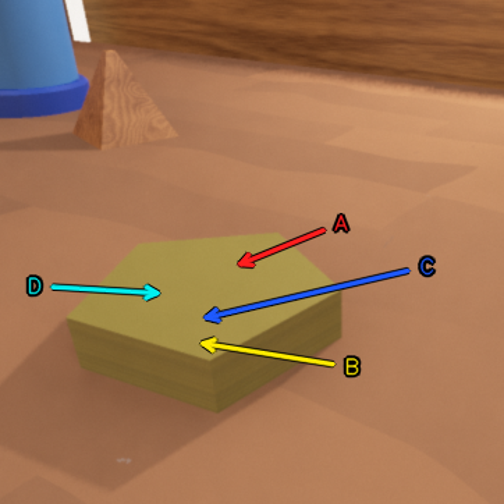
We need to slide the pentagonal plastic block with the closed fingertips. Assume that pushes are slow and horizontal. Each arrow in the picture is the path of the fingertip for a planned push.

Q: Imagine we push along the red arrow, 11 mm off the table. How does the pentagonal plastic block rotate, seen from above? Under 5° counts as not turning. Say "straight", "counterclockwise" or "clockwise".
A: counterclockwise
